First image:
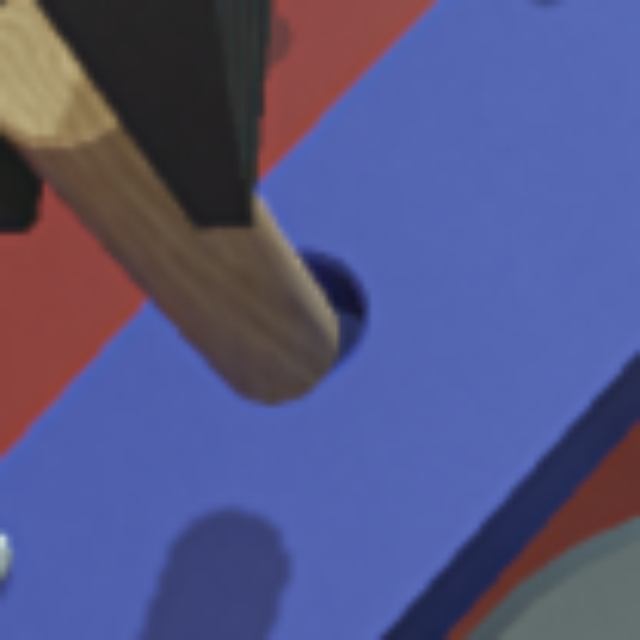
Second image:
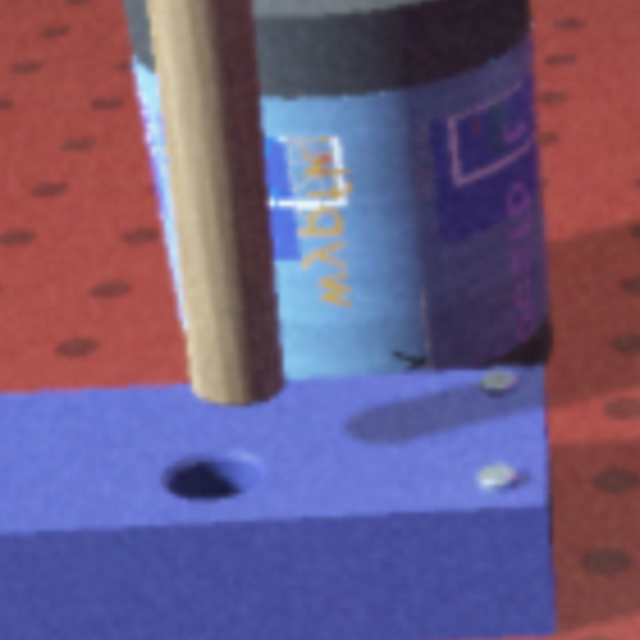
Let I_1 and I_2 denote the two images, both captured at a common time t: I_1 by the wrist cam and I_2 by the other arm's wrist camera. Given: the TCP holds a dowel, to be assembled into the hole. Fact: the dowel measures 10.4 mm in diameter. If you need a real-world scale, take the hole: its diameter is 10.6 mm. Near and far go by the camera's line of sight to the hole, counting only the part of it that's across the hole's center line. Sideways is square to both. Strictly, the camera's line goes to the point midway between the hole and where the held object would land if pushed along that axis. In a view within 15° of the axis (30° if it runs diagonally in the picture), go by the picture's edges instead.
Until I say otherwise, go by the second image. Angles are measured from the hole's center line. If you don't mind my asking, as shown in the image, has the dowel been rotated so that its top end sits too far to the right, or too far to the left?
Its top end sits 4° too far to the right.
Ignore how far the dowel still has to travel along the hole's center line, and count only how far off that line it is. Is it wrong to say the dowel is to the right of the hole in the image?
No
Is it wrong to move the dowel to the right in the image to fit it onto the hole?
Yes
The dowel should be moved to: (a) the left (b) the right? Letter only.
a
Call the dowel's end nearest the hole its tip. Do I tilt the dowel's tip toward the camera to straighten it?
No.
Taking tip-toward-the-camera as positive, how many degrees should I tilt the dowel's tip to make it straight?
-2 degrees
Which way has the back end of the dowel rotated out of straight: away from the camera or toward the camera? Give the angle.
Away from the camera, 2°
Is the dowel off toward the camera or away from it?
away
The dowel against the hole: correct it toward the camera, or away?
toward the camera
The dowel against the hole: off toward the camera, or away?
away
